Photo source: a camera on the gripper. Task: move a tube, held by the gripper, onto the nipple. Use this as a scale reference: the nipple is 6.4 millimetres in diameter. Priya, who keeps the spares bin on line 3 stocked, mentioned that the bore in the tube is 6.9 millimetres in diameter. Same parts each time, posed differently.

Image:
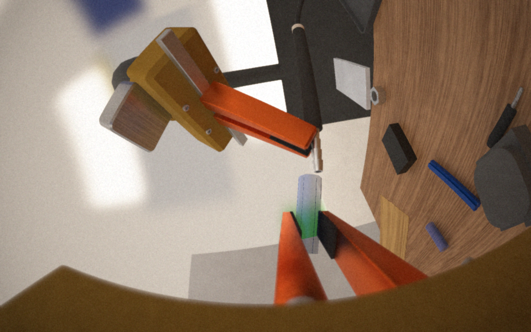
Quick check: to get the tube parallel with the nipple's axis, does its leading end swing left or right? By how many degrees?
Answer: Left, 6°

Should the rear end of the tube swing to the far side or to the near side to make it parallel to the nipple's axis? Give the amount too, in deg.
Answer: Far side, 4°

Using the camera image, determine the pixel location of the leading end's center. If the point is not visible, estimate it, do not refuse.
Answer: (310, 177)

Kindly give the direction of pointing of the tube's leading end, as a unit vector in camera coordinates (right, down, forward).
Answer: [0.11, -0.92, 0.38]

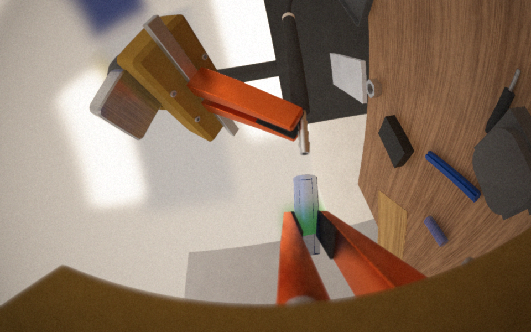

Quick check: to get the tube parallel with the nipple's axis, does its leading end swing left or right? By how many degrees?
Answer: 0°

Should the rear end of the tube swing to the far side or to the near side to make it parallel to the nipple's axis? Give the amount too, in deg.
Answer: Near side, 2°

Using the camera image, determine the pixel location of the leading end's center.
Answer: (305, 177)

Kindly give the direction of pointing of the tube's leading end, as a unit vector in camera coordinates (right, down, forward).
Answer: [0.00, -0.95, 0.32]

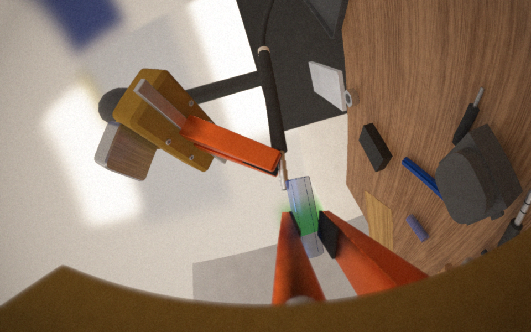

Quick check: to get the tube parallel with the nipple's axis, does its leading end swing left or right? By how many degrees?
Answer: Right, 3°

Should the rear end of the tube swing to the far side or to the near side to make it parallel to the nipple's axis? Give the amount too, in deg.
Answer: Near side, 12°

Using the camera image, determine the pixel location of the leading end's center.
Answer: (297, 178)

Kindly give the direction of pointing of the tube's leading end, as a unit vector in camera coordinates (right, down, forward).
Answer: [-0.19, -0.97, 0.15]

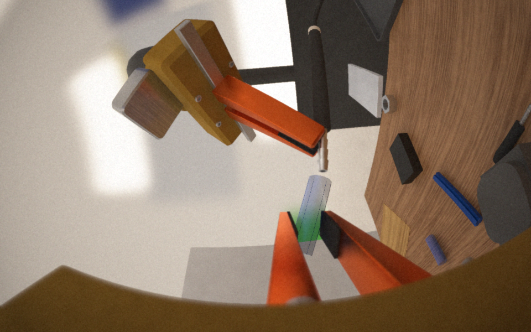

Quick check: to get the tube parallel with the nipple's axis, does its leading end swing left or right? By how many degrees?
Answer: Left, 13°

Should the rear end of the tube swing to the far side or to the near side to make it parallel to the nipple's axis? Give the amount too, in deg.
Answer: Far side, 4°

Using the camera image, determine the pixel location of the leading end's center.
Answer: (320, 179)

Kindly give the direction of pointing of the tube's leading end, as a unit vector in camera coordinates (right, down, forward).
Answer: [0.32, -0.89, 0.34]

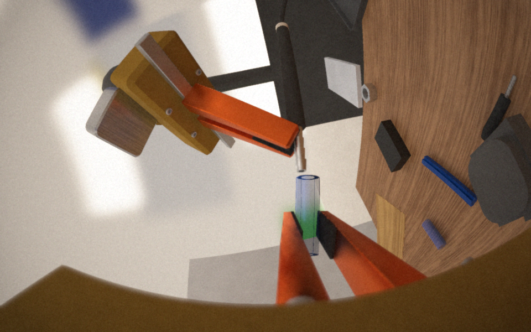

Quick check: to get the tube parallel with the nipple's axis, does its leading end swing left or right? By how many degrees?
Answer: Left, 6°

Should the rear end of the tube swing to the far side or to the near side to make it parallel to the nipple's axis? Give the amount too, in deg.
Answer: Near side, 4°

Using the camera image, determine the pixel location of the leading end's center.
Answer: (307, 177)

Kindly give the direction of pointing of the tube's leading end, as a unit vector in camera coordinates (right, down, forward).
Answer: [0.05, -0.96, 0.28]

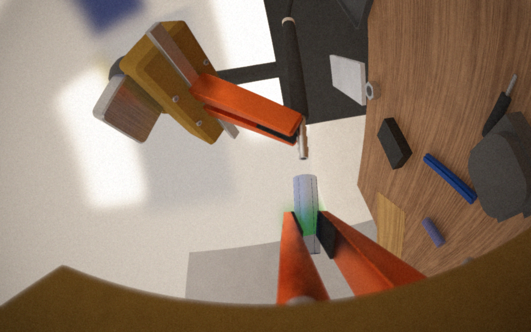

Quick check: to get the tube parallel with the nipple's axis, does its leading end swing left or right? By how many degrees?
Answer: 0°

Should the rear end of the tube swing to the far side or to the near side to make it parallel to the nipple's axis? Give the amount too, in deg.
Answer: 0°

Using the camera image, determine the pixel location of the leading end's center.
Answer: (304, 177)

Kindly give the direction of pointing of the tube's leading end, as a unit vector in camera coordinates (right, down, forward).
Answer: [0.00, -0.94, 0.35]

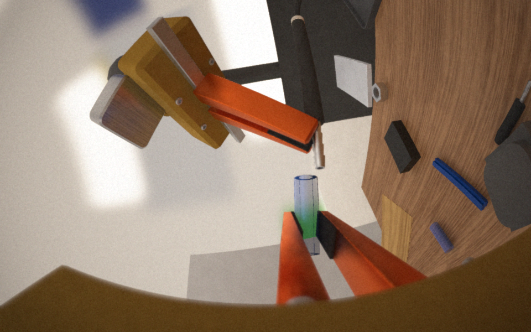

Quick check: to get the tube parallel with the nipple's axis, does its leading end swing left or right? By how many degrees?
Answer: Left, 1°

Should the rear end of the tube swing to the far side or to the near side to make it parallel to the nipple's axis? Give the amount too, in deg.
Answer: Near side, 3°

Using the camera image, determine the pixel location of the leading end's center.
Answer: (305, 177)

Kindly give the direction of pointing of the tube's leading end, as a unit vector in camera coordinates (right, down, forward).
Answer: [0.01, -0.95, 0.30]

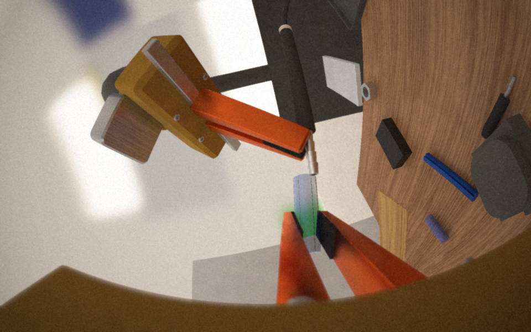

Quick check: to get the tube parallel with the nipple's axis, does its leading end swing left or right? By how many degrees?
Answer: Left, 3°

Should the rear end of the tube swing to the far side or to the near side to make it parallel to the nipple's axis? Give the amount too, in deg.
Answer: Far side, 7°

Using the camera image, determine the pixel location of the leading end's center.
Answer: (304, 178)

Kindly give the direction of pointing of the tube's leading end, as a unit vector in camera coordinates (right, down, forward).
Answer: [0.01, -0.89, 0.45]
